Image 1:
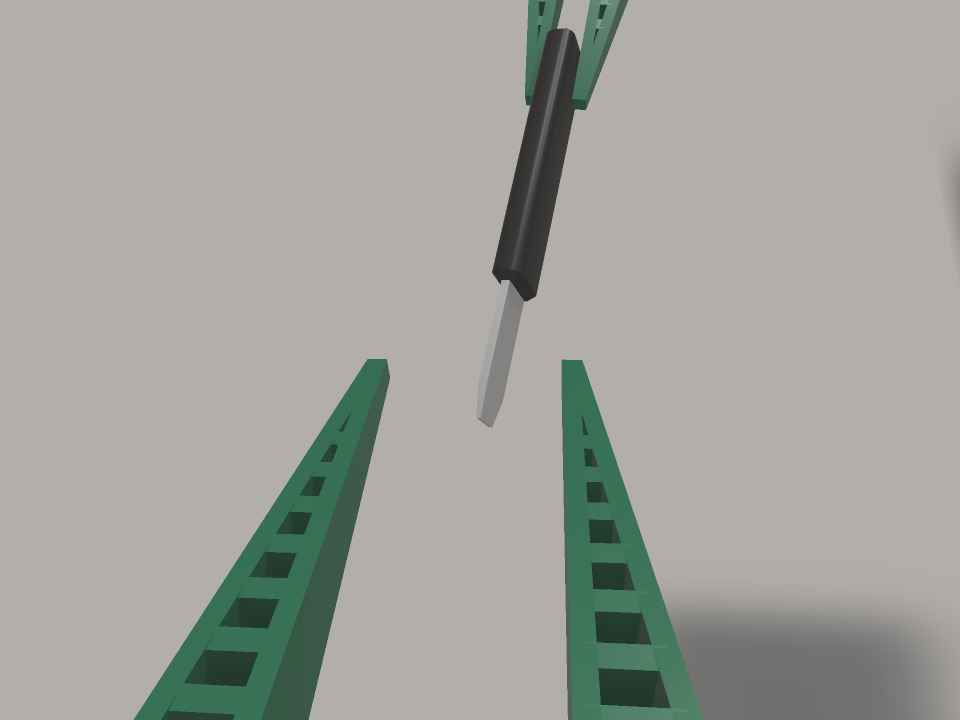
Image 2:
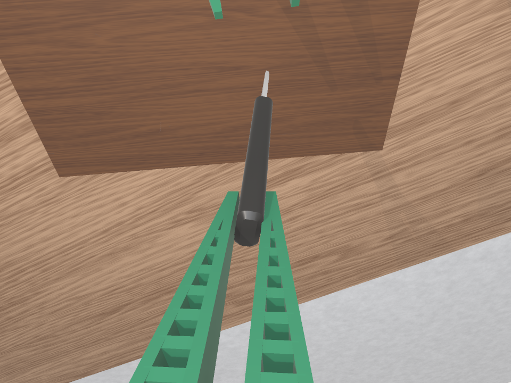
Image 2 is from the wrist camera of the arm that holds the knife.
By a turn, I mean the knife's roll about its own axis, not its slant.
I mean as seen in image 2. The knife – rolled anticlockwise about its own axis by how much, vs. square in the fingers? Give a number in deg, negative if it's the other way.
-12
